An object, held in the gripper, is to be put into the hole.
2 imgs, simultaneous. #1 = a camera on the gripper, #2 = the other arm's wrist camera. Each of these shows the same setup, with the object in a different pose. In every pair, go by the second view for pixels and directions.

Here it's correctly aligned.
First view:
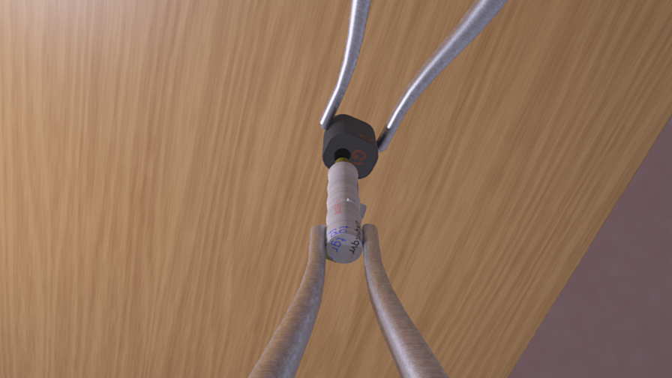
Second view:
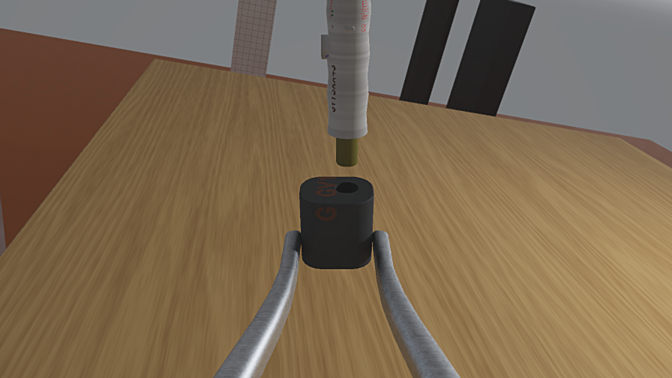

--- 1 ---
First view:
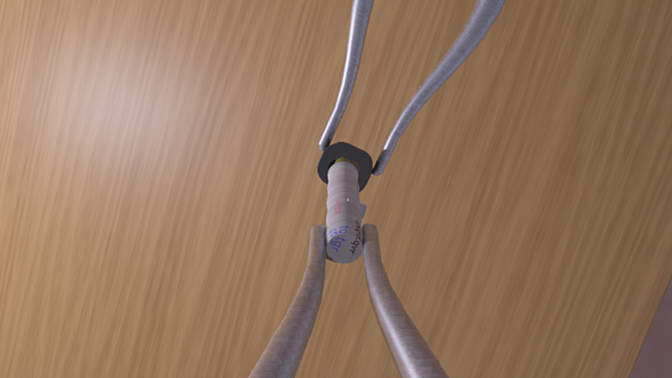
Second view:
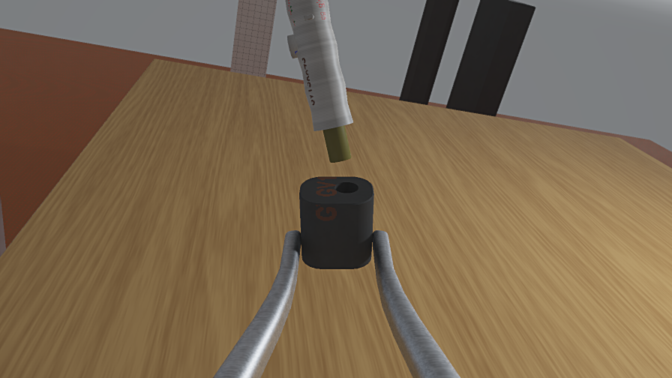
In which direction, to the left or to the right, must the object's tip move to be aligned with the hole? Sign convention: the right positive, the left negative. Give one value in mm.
1.7

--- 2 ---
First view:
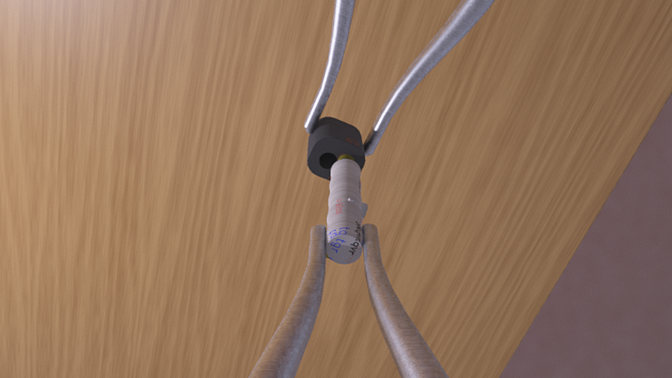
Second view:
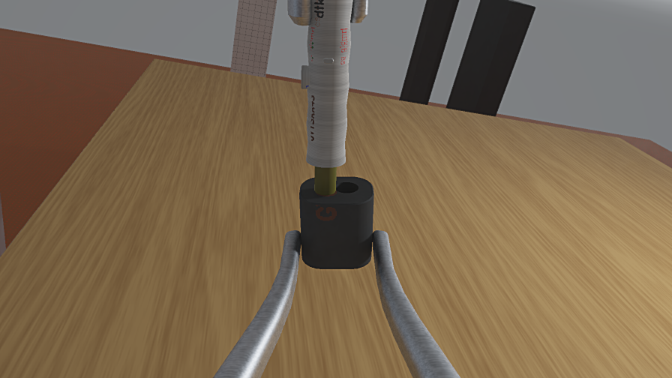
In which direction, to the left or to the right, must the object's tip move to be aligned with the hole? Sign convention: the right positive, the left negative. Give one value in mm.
6.0

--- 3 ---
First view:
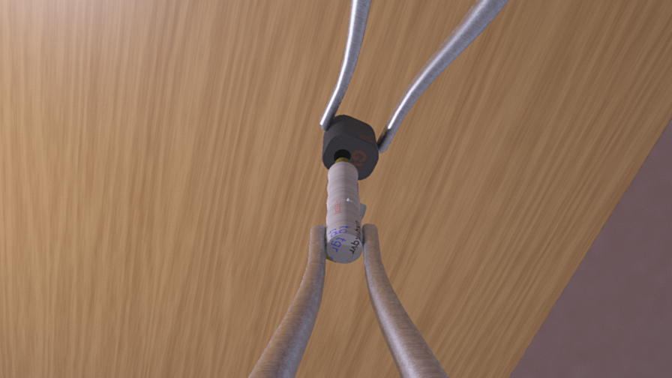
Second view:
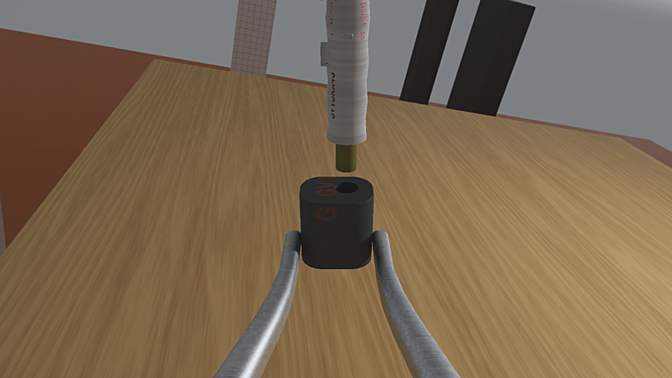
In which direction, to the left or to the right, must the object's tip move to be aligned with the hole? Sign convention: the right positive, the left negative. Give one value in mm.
0.2

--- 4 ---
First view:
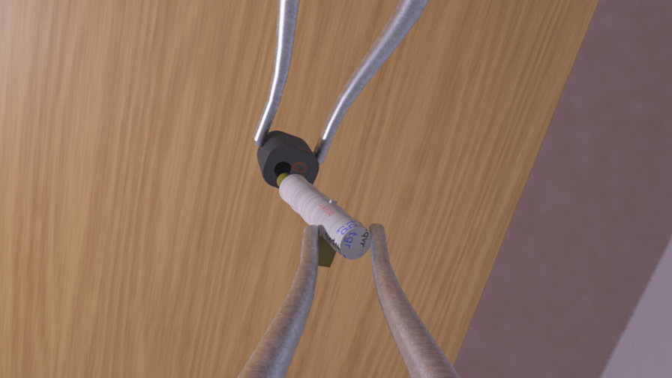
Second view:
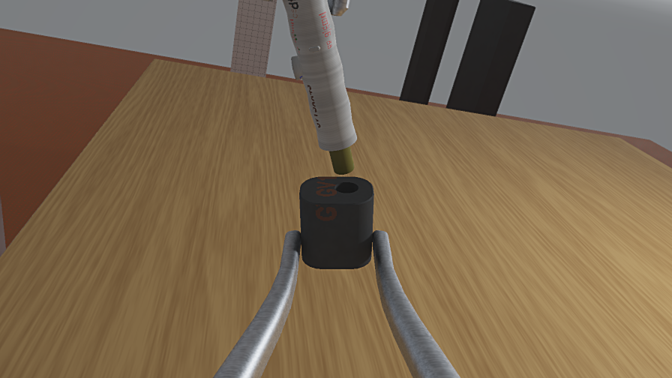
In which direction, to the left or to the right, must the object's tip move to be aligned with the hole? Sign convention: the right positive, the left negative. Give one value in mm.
0.7
